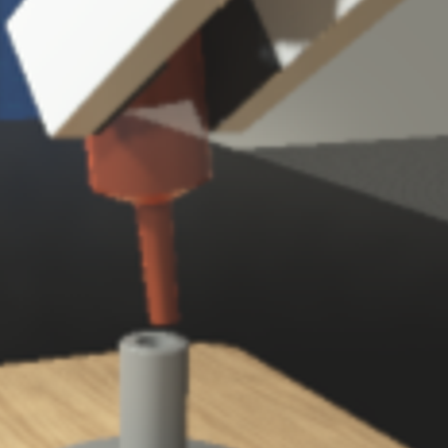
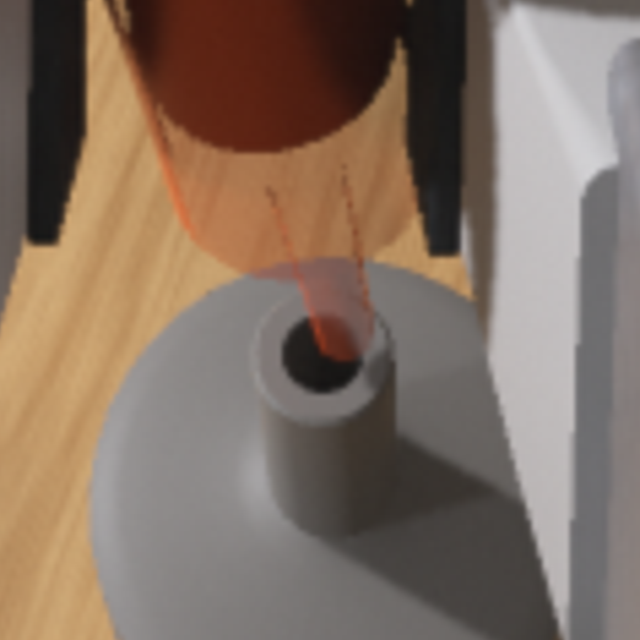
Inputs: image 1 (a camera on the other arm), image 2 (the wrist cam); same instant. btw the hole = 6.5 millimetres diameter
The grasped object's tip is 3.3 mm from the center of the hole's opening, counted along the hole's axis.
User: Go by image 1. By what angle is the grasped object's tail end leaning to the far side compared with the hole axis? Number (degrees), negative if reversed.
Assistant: -2

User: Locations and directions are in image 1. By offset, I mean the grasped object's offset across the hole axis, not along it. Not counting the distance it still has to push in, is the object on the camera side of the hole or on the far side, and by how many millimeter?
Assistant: On the far side, 1 mm.

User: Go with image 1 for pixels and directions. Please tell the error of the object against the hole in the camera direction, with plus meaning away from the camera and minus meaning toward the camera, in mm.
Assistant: +1 mm

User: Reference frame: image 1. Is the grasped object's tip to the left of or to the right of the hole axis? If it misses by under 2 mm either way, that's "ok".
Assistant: ok

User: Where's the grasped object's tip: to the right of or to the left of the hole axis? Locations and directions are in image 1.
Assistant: right

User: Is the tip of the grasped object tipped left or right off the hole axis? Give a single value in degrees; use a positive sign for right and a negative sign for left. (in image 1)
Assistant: 7

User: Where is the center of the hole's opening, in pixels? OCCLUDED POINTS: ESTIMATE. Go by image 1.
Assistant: (155, 341)

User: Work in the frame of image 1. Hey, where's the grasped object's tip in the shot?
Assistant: (164, 319)

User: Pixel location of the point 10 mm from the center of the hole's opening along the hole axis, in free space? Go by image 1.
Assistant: (156, 282)

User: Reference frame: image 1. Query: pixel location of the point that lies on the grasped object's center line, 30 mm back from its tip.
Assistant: (147, 138)

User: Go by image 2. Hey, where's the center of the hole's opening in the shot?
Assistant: (322, 353)

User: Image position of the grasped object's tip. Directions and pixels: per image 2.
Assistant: (346, 332)

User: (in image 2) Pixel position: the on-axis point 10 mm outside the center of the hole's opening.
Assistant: (316, 289)

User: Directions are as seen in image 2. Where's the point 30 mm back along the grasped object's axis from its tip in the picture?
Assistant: (284, 97)

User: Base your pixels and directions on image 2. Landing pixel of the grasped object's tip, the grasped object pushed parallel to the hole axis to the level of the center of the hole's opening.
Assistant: (347, 353)

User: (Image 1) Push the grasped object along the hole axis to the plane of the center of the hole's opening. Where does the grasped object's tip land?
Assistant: (164, 339)
